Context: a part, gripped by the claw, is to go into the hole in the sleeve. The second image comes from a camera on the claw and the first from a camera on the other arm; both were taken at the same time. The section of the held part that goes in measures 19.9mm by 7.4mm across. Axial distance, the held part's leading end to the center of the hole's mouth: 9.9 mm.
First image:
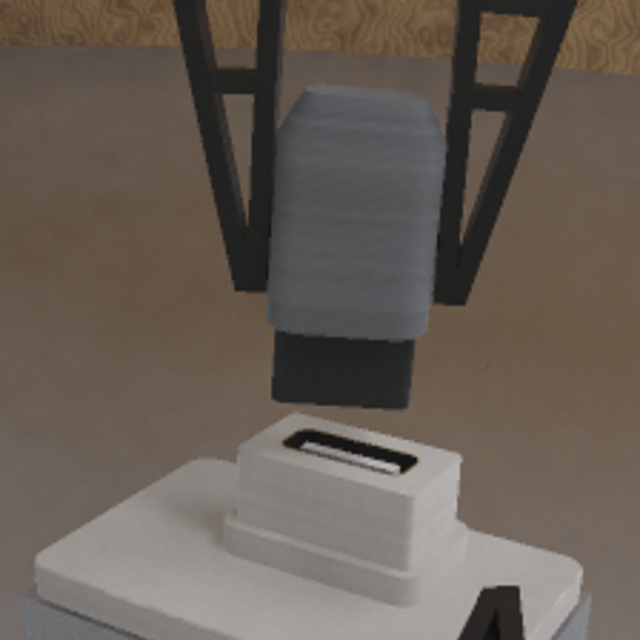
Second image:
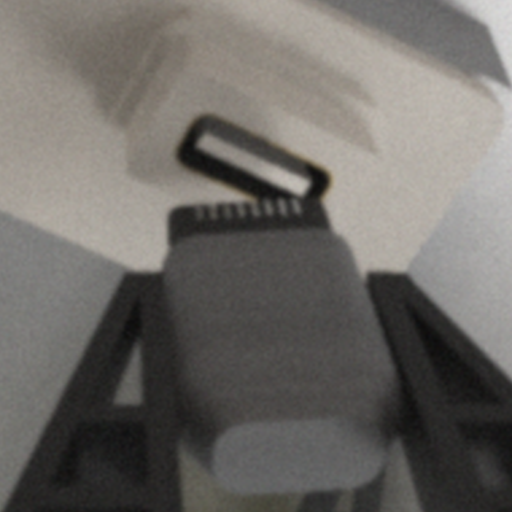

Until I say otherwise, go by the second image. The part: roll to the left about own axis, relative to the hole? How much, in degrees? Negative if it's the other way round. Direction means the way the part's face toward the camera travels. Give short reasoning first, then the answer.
Across its tip, its midline runs from (166, 230) to (324, 221)
Matched to the hole, that would run from (176, 195) to (313, 255)
So it's rolled about 30° to the left
Answer: 30
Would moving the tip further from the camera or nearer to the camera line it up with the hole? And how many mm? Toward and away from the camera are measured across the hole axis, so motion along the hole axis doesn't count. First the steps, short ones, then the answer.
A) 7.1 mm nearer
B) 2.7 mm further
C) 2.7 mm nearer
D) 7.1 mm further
The second image: tip at (245, 225), hole at (254, 167)
The first image: tip at (339, 397), hole at (349, 451)
Let g be the gap along the axis, d the offset away from the second image's camera, and s the offset to the right in the second image
s ≈ -2.4 mm
In the second image it looks 7.0 mm out along the axis: 0.46 g + 0.89 d + 0.01 s = 7.0
In the first image it looks 7.8 mm out along the axis: 0.91 g - 0.4 d + 0.08 s = 7.8
Solving: g = 10.0 mm, d = 2.7 mm
Answer: C
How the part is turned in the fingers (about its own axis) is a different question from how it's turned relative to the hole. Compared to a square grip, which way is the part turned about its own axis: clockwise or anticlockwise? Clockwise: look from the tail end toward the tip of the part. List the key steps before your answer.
Across its tip, its midline runs from (166, 230) to (324, 221)
Square in the fingers, that would run from (166, 226) to (324, 224)
So it's rolled about 3° anticlockwise
Answer: Anticlockwise
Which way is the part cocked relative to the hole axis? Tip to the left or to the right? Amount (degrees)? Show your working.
Tip at (245, 225)
30 mm back along its center line: (278, 368)
If it were straight, that would be at (269, 364)
The difference has a component of 8.2 px to the right
At about 9.51 px/mm, that's 8.2 / 9.51 = 0.9 mm
Its tail end leans asin(0.9 / 30) = 2° that way, so its tip points to the left
Answer: Left, 2°
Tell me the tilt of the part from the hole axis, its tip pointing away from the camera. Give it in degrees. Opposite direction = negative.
-1
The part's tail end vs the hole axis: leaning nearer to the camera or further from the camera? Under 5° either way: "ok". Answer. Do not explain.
ok
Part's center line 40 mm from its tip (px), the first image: (364, 123)
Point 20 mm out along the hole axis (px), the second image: (269, 243)
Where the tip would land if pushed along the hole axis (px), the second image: (239, 189)
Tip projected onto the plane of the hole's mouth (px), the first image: (337, 459)
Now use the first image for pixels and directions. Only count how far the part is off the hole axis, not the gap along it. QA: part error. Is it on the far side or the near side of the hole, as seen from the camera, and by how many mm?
Near side, 3.2 mm
